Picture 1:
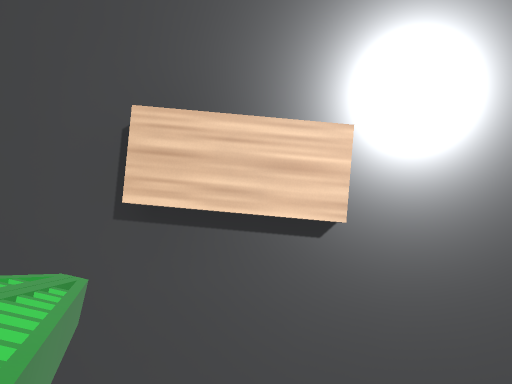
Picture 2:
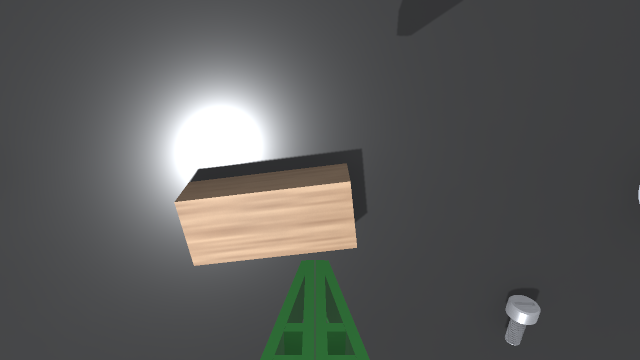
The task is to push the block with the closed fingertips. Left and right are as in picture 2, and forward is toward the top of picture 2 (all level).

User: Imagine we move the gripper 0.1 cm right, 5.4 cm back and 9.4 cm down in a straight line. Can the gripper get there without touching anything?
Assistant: Yes.
